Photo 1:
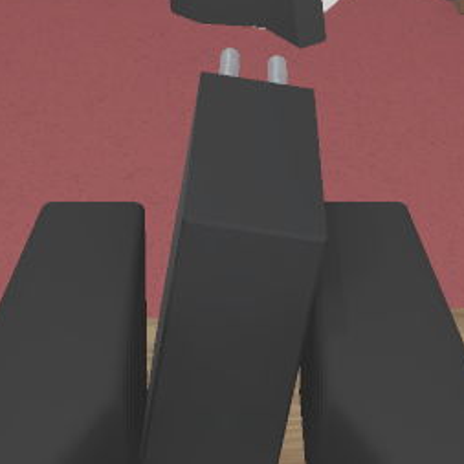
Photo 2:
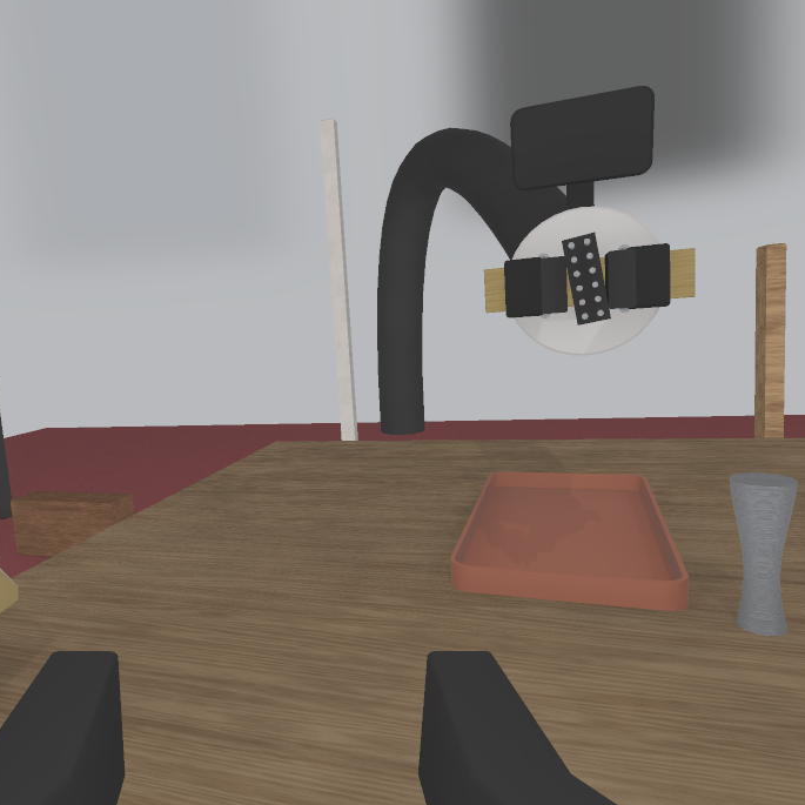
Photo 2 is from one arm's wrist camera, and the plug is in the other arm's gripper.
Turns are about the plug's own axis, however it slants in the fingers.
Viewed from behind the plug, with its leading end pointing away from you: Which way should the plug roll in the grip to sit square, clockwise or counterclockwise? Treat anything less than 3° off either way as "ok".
counterclockwise
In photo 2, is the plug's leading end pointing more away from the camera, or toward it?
toward
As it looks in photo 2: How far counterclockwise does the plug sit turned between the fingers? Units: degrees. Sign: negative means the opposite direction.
9
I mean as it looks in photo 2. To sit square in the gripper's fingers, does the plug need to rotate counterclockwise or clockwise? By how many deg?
9° clockwise
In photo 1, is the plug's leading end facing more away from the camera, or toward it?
away
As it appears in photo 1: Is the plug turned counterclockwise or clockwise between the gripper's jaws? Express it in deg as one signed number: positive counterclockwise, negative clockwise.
-9
